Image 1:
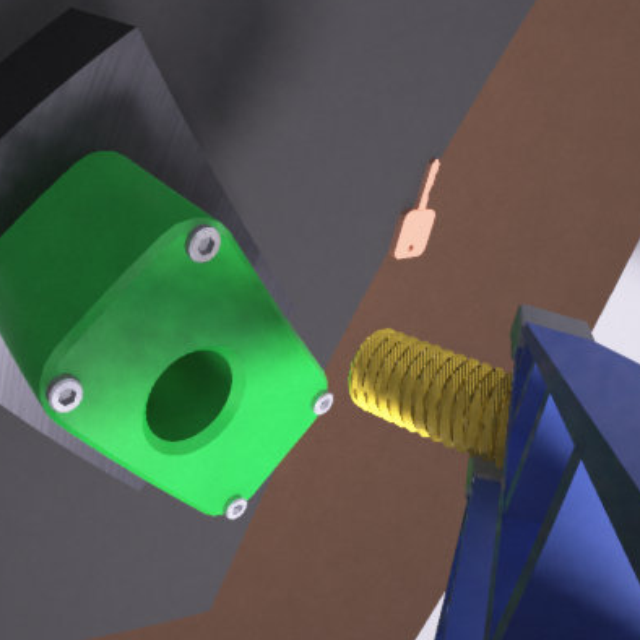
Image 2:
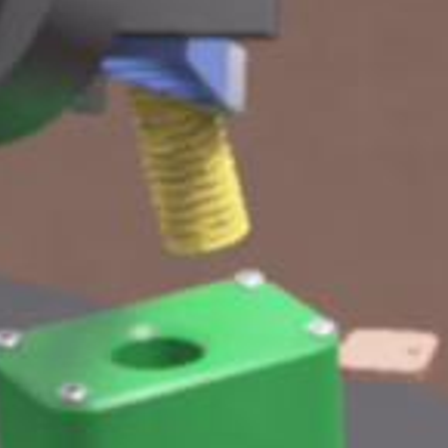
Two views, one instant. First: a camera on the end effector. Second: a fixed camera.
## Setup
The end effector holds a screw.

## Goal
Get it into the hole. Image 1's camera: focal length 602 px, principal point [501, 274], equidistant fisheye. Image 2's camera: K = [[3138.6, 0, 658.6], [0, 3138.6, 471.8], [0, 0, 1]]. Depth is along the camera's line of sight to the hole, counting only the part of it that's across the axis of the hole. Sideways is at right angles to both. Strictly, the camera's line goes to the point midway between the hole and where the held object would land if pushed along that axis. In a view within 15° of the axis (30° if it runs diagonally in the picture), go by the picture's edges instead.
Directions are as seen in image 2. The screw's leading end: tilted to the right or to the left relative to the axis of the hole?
right
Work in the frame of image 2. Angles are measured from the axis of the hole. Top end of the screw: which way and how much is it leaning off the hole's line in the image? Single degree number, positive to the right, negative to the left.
-10.0°
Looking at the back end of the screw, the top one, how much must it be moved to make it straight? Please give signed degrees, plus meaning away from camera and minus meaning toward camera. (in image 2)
-3.5°
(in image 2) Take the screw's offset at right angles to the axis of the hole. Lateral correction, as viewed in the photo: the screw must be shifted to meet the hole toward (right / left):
Left
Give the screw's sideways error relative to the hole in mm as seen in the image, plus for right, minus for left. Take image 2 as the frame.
+12 mm
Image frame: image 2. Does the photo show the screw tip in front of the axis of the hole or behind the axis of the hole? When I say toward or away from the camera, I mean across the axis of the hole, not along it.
behind
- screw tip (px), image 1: [374, 367]
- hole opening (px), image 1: [196, 402]
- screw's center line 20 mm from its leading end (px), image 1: [446, 396]
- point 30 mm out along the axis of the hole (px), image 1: [303, 500]
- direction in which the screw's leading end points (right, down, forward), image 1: [-0.87, -0.24, 0.43]
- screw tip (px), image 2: [206, 237]
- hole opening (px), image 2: [157, 347]
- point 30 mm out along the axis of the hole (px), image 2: [148, 218]
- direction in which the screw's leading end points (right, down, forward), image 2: [0.17, 0.90, 0.41]
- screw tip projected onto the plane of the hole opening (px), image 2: [208, 268]
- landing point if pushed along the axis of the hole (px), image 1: [351, 352]
